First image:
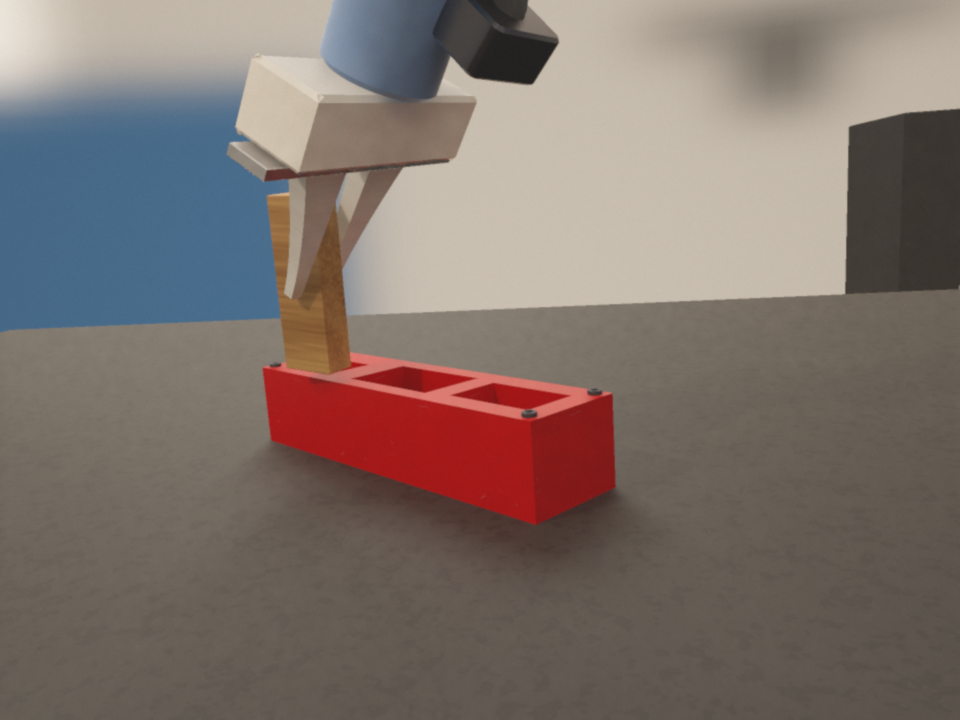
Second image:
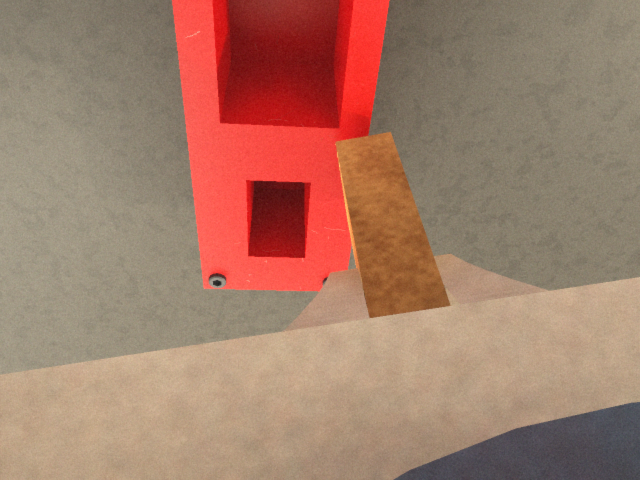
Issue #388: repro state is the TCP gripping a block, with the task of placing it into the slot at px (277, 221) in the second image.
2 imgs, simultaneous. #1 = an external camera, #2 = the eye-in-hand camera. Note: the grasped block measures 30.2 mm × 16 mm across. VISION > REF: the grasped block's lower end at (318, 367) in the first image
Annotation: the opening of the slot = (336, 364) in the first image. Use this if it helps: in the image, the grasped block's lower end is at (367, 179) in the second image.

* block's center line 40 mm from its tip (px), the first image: (310, 291)
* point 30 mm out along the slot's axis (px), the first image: (330, 311)
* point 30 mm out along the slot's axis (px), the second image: (275, 289)
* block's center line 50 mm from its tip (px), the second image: (398, 299)
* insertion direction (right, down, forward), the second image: [-0.03, -0.70, 0.72]
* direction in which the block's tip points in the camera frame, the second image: [-0.08, -0.65, 0.76]
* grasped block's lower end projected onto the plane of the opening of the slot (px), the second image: (366, 166)
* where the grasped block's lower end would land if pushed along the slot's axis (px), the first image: (320, 379)
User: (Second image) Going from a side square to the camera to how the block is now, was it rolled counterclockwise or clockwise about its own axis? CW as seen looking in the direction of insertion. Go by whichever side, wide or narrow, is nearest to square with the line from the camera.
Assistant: clockwise
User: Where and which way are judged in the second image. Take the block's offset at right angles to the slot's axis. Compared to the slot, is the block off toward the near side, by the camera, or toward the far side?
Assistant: Toward the near side, 21.4 mm.
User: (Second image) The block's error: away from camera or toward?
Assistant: Toward the camera.
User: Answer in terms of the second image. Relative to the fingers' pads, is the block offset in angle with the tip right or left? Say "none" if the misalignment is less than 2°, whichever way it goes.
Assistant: none
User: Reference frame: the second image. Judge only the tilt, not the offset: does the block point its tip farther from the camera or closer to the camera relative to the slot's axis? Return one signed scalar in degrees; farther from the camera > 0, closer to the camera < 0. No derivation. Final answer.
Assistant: +3.7
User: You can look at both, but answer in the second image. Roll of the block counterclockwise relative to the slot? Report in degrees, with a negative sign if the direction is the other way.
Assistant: +12.6
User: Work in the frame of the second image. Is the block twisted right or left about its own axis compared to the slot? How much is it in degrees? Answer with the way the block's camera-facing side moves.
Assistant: left, 12.6°
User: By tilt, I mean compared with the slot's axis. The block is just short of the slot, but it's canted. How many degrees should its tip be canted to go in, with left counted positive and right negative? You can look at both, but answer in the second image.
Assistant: -2.9°
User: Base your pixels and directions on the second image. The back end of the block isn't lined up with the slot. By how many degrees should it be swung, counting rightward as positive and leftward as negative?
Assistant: -2.9°
